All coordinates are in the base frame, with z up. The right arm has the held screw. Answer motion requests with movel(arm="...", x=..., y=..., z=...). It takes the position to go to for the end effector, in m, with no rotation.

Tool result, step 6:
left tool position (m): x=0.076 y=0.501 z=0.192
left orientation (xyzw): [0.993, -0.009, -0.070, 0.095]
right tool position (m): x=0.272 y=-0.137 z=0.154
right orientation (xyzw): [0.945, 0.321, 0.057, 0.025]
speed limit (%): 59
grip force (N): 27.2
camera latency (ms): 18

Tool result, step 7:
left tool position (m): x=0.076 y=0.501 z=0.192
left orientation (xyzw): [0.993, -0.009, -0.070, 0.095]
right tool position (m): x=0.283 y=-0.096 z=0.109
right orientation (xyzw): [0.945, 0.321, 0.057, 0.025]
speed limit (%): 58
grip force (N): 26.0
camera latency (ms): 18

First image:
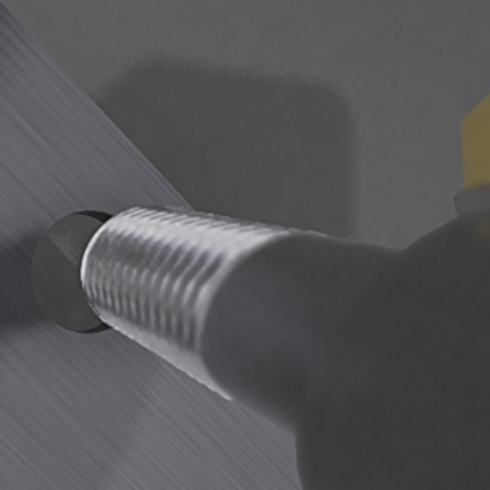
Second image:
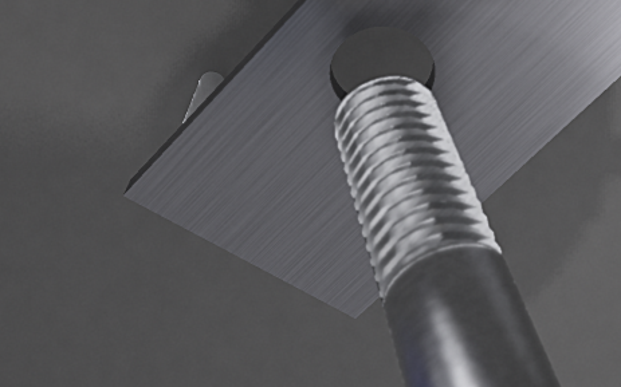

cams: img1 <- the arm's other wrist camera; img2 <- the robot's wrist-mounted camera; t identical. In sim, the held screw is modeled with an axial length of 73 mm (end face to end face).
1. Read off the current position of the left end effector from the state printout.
x=0.076 y=0.501 z=0.192
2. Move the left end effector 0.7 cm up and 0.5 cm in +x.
movel(arm="left", x=0.081, y=0.501, z=0.199)
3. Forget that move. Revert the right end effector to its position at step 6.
movel(arm="right", x=0.272, y=-0.137, z=0.154)
